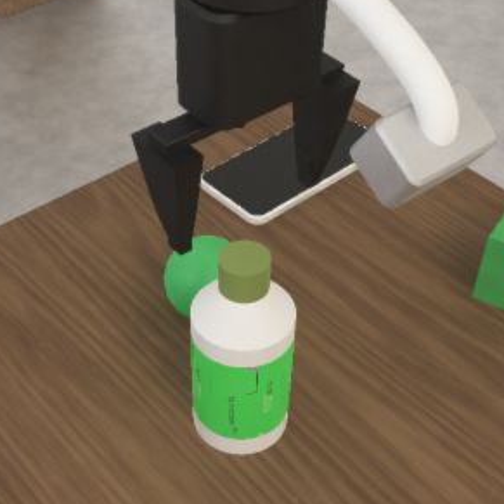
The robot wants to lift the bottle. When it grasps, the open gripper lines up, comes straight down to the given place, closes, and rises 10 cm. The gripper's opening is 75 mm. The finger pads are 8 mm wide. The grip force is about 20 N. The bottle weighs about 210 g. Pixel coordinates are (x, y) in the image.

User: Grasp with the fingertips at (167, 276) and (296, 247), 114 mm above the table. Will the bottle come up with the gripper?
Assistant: No
